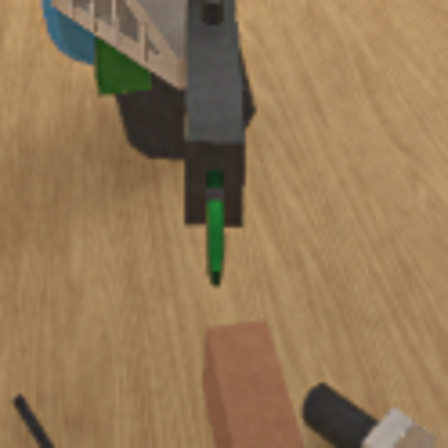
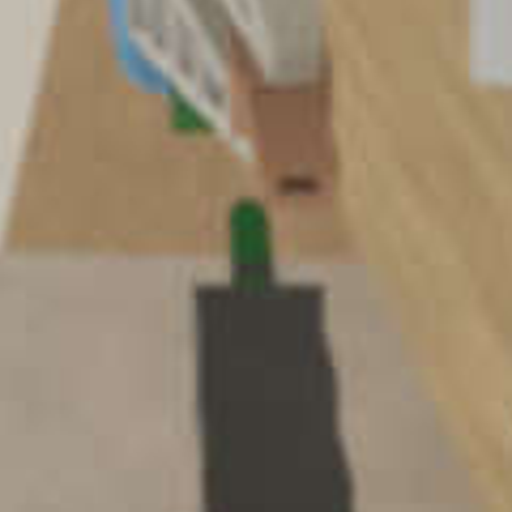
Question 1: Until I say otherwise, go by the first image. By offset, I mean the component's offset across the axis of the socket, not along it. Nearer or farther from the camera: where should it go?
farther

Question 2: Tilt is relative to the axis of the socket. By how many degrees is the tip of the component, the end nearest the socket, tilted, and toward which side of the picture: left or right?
12° to the left
